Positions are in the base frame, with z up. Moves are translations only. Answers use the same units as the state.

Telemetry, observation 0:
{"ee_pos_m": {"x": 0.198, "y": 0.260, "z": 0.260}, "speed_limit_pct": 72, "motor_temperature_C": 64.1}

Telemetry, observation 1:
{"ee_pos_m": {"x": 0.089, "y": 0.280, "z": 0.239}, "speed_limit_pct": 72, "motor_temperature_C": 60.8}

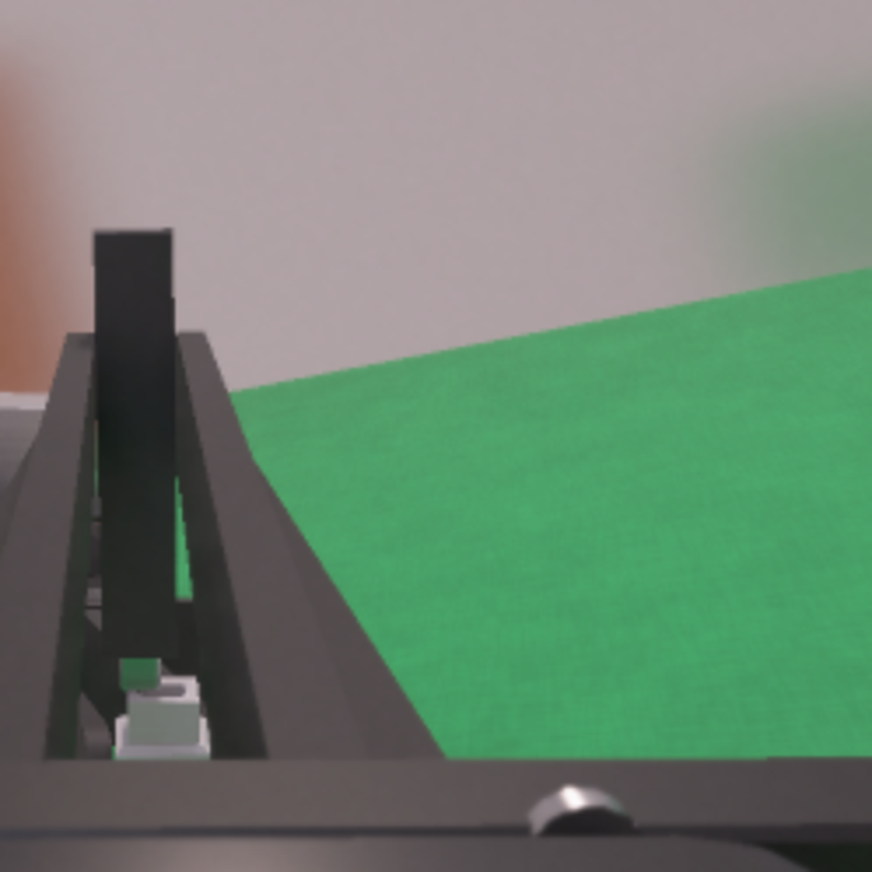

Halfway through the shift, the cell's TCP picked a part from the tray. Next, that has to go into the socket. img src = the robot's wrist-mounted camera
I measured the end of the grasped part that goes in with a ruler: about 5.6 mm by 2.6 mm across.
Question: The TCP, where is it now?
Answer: {"x": 0.089, "y": 0.280, "z": 0.239}

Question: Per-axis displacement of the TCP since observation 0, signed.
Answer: {"x": -0.109, "y": 0.020, "z": -0.021}
